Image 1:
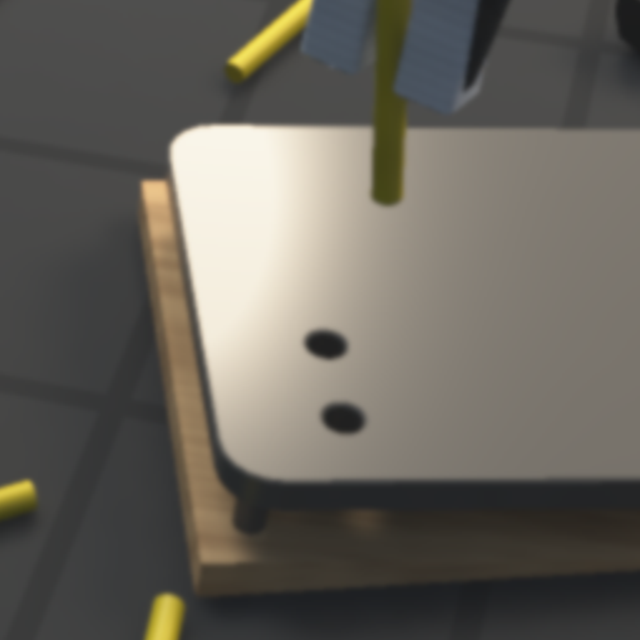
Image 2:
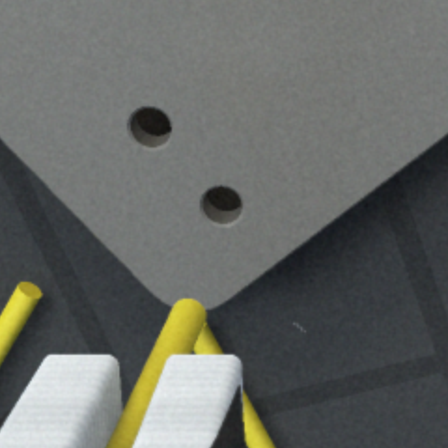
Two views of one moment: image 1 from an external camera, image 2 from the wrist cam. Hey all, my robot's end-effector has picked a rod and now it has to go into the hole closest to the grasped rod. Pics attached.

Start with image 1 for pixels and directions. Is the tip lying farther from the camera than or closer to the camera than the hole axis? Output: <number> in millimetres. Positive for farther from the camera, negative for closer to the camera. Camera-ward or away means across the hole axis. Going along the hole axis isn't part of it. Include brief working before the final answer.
Image 1: tip at (387, 196), hole at (343, 418)
Image 2: tip at (189, 313), hole at (222, 206)
Let g be the gap along the axis, d the offset away from image 1's camera, and s the offset to the right in image 1
s ≈ 0.4 mm
In image 1 it looks 29.7 mm out along the axis: 0.74 g + 0.67 d = 29.7
In image 2 it looks 13.9 mm out along the axis: 0.38 g - 0.71 d - 0.59 s = 13.9
Solving: g = 39.2 mm, d = 1.1 mm
=> 1.1
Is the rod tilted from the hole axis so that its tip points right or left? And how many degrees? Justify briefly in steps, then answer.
Tip at (387, 196)
30 mm back along its center line: (393, 3)
If it were straight, that would be at (421, 5)
The difference has a component of 27.9 px left
At about 8.1 px/mm, that's 27.9 / 8.1 = 3.4 mm
Its tail end leans asin(3.4 / 30) = 7° that way, so its tip points right
=> right, 7 degrees
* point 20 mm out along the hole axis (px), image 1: (362, 310)
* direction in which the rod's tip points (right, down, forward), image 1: [0.05, 0.80, 0.59]
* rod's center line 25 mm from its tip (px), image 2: (137, 426)
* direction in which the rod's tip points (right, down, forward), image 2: [0.10, -0.51, 0.85]
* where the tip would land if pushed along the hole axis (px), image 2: (221, 199)
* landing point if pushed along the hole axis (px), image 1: (347, 413)
